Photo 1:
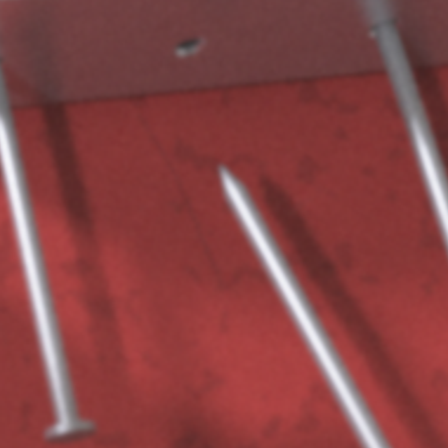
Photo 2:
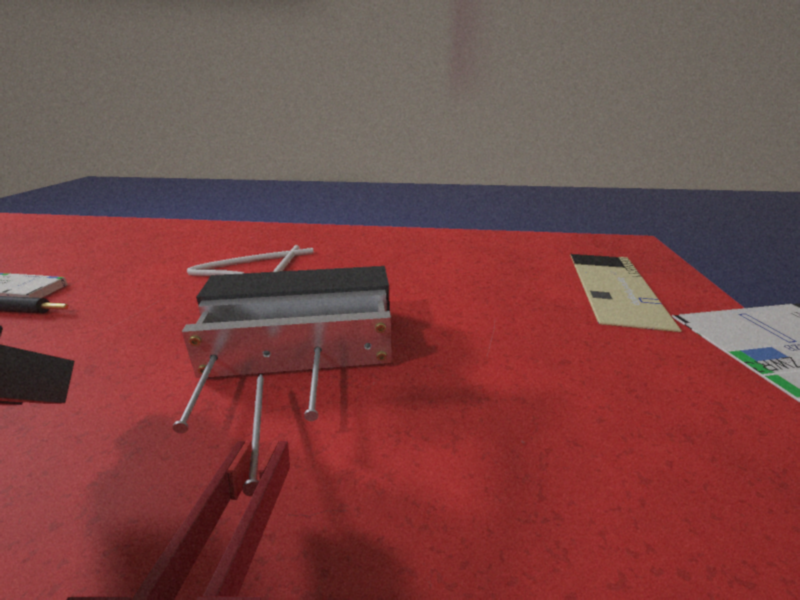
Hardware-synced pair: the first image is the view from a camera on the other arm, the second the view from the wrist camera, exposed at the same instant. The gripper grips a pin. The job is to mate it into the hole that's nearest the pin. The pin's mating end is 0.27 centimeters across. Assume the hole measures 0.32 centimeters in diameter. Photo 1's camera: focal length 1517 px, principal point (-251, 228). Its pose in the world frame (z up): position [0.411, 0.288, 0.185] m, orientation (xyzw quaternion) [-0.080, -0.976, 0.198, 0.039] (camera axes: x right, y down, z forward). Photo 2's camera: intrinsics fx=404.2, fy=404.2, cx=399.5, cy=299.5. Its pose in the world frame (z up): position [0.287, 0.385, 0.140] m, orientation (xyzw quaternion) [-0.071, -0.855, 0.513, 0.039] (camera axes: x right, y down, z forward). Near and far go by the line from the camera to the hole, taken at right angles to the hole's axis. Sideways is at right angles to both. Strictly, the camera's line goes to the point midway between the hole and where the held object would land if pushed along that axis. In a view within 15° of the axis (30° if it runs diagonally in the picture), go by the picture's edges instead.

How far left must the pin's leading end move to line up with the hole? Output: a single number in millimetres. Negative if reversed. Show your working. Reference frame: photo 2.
Tip at (260, 374), hole at (266, 353)
Gap along the axis ≈ 17.0 mm
Pushed straight in, it lands at (266, 354)
Its miss has a component of 0.5 px right
Scale that way ≈ 1.97 px/mm
Offset = 0.5 / 1.97 = 0.3 mm
Answer: 0.3

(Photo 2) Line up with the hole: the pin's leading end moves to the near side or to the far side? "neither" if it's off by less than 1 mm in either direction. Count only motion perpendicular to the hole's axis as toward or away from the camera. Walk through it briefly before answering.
Photo 2: tip at (260, 374), hole at (266, 353)
Photo 1: tip at (220, 166), hole at (189, 47)
Let g be the gap along the axis, d the offset away from photo 2's camera, and s the offset to the right in photo 2
s ≈ 0.2 mm
In photo 2 it looks 10.6 mm out along the axis: 0.59 g + 0.8 d = 10.6
In photo 1 it looks 15.6 mm out along the axis: 0.9 g + 0.3 d + 0.31 s = 15.6
Solving: g = 17.0 mm, d = 0.7 mm
Answer: neither

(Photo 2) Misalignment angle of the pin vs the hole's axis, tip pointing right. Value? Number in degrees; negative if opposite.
-5

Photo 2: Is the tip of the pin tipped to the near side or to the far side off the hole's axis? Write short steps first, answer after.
If it were straight, the pin would be seen about 39° from end-on
It's seen about 29° from end-on
Its tail end leans 39 - 29 = 10° to the near side, so its tip points to the far side
Answer: Far side

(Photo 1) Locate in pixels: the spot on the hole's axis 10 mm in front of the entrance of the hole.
(208, 114)

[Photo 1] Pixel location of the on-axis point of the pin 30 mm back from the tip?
(334, 371)

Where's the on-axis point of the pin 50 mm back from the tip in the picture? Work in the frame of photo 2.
(256, 439)

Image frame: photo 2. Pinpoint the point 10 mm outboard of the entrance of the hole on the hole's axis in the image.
(263, 365)

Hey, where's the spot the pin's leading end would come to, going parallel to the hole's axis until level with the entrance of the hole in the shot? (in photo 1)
(188, 49)
